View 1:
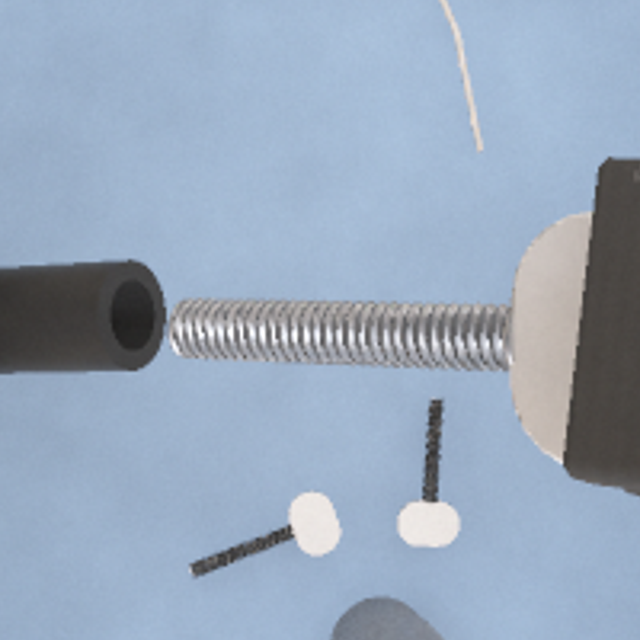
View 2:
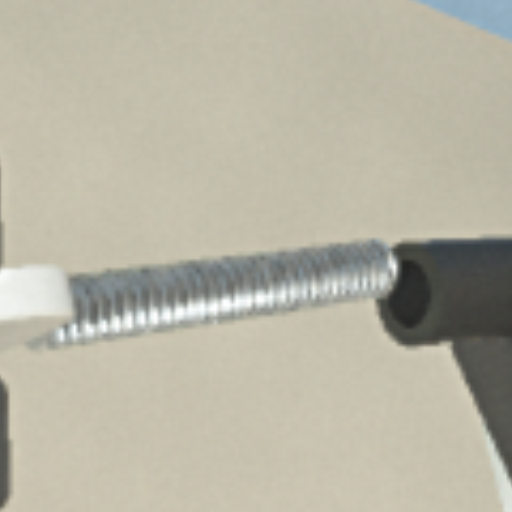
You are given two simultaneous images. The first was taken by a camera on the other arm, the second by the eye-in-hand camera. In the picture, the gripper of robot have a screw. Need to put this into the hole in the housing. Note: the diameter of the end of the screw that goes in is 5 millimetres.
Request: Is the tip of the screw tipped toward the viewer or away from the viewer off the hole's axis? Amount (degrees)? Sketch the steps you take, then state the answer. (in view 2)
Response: If it were straight, the screw would be seen about 53° from end-on
It's seen about 49° from end-on
Its tail end leans 53 - 49 = 4° toward the viewer, so its tip points away from the viewer
Answer: away, 4°
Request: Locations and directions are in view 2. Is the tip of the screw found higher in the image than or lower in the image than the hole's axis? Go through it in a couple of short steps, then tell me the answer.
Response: Tip at (377, 268), hole at (408, 294)
Gap along the axis ≈ 3.5 mm
Pushed straight in, it lands at (412, 266)
Its miss has a component of 27.3 px toward the top of the picture
Scale that way ≈ 11.95 px/mm
Offset = 27.3 / 11.95 = 2.3 mm
Answer: higher
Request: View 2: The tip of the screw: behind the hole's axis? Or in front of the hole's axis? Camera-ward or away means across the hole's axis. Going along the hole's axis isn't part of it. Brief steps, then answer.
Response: View 2: tip at (377, 268), hole at (408, 294)
View 1: tip at (185, 328), hole at (133, 315)
Let g be the gap along the axis, d the offset away from view 2's camera, and s the offset downward in view 2
s ≈ -2.3 mm
In view 2 it looks 2.3 mm out along the axis: 0.79 g + 0.61 d + 0.01 s = 2.3
In view 1 it looks 1.2 mm across the axis (down is positive): -0.97 d - 0.23 s = 1.2
Solving: g = 3.5 mm, d = -0.7 mm
Answer: in front
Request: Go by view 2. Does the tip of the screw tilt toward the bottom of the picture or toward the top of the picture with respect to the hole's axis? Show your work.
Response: Tip at (377, 268)
30 mm back along its center line: (23, 316)
If it were straight, that would be at (5, 289)
The difference has a component of 28.4 px toward the bottom of the picture
At about 15.03 px/mm, that's 28.4 / 15.03 = 1.9 mm
Its tail end leans asin(1.9 / 30) = 4° that way, so its tip points toward the top of the picture
Answer: up
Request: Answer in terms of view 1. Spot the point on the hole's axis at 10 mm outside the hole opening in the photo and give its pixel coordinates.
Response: (241, 310)
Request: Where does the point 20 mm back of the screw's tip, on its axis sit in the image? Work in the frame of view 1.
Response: (403, 334)
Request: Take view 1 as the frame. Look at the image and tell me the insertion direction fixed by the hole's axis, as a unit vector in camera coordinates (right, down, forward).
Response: [-0.94, 0.05, 0.34]
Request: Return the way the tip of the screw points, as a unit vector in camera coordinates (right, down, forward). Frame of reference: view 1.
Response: [-0.91, 0.00, 0.41]
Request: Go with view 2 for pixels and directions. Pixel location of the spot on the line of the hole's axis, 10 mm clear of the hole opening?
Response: (305, 301)
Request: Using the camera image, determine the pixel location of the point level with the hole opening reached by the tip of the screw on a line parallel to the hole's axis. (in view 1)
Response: (149, 329)
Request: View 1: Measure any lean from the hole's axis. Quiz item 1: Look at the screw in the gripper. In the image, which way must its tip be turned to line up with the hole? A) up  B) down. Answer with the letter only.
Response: B
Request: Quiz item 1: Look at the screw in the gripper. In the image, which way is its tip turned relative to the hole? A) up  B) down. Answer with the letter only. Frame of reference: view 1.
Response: A
